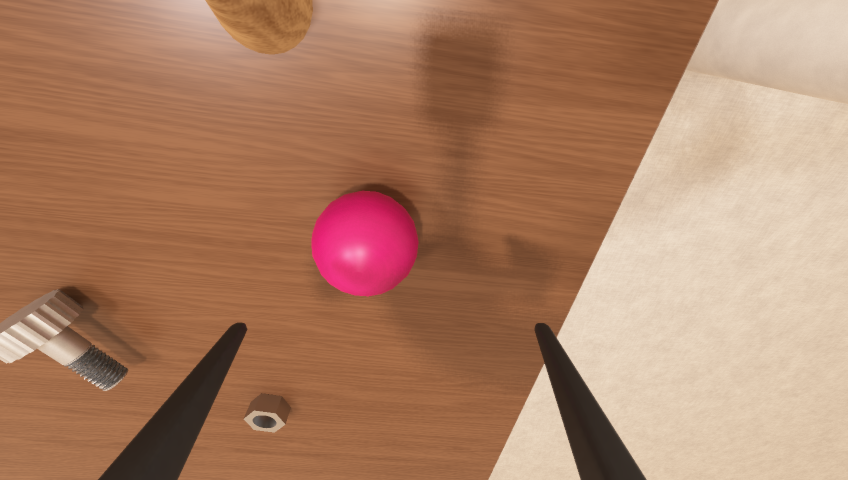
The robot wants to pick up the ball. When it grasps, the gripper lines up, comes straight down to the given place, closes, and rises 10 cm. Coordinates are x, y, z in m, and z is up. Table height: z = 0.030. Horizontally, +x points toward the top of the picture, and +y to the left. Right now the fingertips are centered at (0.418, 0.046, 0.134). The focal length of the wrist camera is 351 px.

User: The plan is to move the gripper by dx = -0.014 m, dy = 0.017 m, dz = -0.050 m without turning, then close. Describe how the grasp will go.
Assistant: It slips out of the fingers as they lift.
